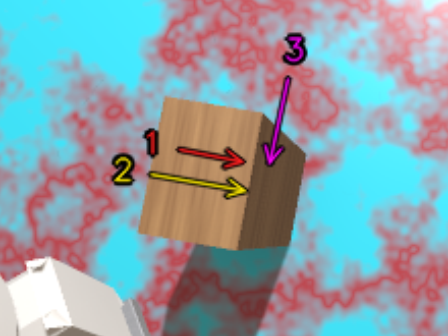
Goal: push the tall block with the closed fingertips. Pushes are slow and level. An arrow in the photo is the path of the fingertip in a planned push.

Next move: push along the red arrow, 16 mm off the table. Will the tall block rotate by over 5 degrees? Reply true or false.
true
